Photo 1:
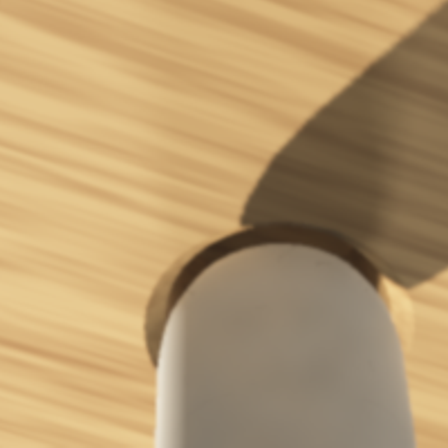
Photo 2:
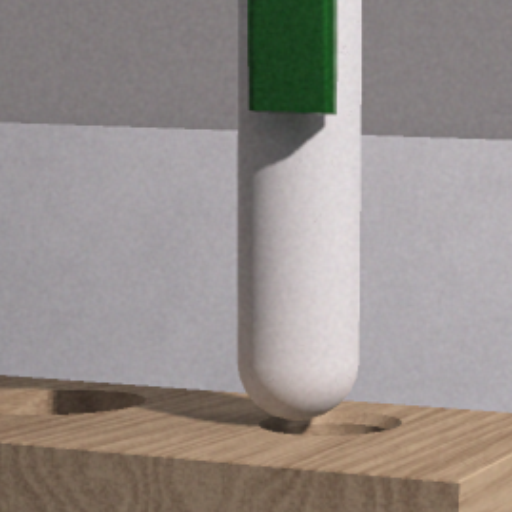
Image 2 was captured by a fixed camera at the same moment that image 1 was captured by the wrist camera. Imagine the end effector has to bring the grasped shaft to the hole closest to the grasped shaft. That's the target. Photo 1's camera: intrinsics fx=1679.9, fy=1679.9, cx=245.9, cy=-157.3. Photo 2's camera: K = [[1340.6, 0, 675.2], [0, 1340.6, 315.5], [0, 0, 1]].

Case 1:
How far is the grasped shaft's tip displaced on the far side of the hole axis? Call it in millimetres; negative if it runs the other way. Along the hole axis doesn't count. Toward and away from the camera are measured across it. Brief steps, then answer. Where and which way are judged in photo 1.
Photo 1: tip at x=276, y=287, hole at x=278, y=329
Photo 2: tip at x=298, y=418, hole at x=331, y=422
Let g be the gap along the axis, d the offset away from photo 1's camera, and s the offset to the right in photo 1
s ≈ -0.1 mm
In photo 1 it looks -3.7 mm out along the axis: 0.67 g + 0.74 d = -3.7
In photo 2 it looks 0.9 mm out along the axis: 0.98 g - 0.01 d + 0.17 s = 0.9
Solving: g = 0.9 mm, d = -5.8 mm
So: -5.8
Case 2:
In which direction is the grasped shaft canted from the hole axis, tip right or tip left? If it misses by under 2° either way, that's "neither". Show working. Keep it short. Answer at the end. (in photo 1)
Tip at x=276, y=287
10 mm back along its center line: x=281, y=365
If it were straight, that would be at x=279, y=365
The difference has a component of 1.6 px right
At about 11.56 px/mm, that's 1.6 / 11.56 = 0.1 mm
Its rear end leans asin(0.1 / 10) = 1° that way, so its tip points left
So: neither
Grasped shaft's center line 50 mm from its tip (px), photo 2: x=299, y=140
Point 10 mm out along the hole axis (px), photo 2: x=331, y=368
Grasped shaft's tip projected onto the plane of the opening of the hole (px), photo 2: x=298, y=423
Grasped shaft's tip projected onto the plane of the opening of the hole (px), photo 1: x=276, y=281
